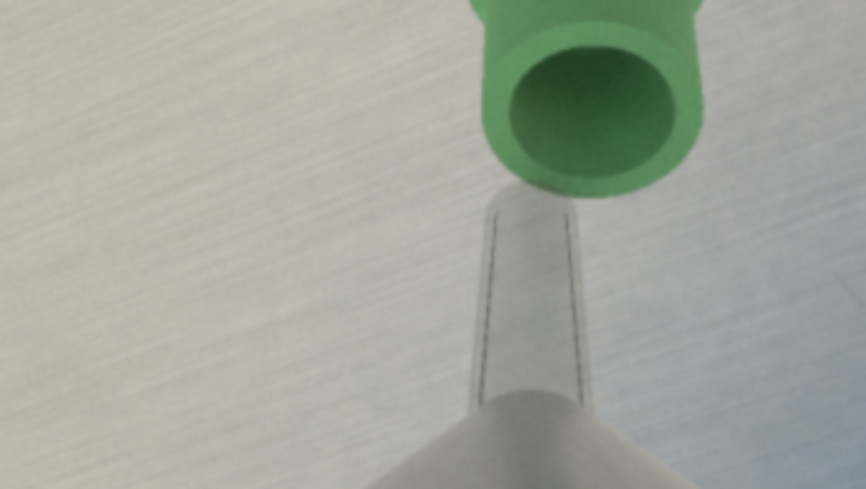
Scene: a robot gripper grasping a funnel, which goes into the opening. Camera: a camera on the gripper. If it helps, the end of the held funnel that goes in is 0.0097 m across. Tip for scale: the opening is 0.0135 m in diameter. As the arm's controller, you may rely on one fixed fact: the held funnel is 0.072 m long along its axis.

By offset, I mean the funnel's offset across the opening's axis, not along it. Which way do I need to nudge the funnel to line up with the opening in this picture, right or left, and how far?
Right, 5 mm
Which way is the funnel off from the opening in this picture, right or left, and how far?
Left, 5 mm
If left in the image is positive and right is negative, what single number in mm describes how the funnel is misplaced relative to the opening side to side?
+5 mm
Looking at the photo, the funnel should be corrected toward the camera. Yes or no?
Yes
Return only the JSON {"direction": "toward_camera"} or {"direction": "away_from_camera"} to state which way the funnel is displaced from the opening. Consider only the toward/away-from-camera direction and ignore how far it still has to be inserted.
{"direction": "away_from_camera"}
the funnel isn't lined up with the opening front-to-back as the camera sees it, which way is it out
back, away from the camera
